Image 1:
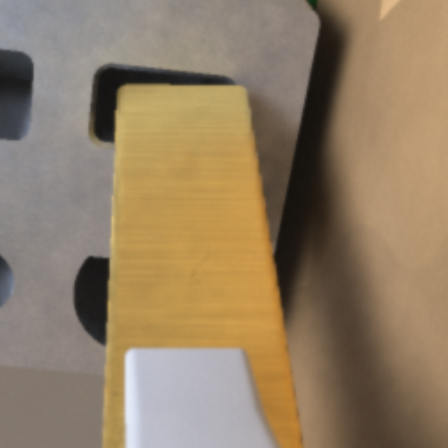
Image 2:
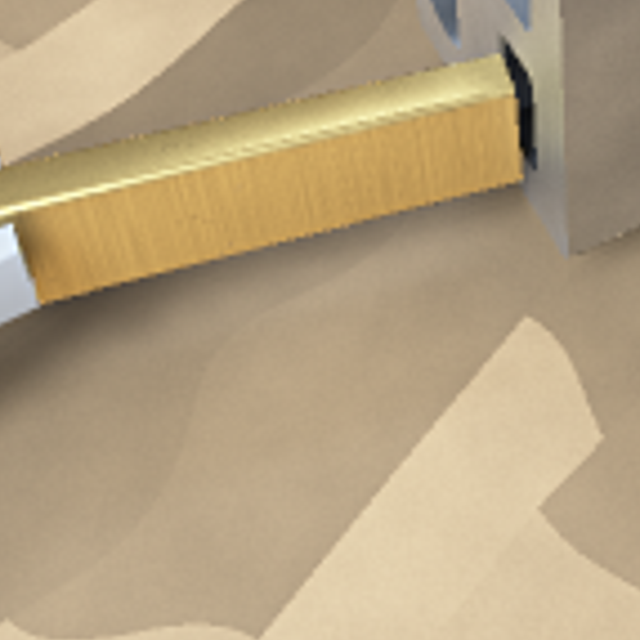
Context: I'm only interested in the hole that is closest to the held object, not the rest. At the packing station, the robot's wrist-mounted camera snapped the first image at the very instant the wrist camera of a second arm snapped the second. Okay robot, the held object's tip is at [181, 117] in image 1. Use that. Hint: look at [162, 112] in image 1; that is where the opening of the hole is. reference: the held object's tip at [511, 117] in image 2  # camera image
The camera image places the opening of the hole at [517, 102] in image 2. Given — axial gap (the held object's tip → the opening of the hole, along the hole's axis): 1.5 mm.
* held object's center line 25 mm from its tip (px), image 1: [185, 185]
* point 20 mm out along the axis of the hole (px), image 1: [166, 145]
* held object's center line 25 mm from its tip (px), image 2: [384, 147]
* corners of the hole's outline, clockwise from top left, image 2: [499, 33], [530, 79], [534, 169], [505, 123]
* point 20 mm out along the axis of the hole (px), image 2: [421, 139]
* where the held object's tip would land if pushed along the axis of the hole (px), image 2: [517, 114]
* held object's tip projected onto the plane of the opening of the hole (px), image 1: [181, 115]

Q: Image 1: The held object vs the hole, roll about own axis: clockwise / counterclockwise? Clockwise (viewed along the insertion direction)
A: counterclockwise

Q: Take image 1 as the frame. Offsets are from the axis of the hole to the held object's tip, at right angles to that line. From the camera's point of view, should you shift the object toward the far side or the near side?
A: The near side

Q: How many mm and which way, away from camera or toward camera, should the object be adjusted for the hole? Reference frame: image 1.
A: 1.1 mm toward the camera.

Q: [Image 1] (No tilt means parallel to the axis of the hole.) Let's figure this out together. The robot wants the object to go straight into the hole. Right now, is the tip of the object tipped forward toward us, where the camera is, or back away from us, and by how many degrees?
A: Forward toward us, 10 degrees.

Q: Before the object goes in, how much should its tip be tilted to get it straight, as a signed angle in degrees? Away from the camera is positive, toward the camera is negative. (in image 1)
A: +10°

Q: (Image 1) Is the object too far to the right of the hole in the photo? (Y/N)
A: Y

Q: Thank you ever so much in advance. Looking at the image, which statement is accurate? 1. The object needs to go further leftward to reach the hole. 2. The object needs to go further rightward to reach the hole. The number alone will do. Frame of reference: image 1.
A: 1

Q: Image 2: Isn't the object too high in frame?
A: No

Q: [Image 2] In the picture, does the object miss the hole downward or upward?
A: It misses downward in the picture.

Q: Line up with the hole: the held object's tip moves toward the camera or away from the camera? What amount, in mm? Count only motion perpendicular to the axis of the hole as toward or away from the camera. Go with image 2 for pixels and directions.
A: toward, 2.7 mm

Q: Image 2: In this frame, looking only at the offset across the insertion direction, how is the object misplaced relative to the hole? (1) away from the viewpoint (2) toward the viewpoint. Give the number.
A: 1

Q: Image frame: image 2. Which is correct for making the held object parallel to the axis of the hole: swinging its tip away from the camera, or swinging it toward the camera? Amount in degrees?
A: away, 7°
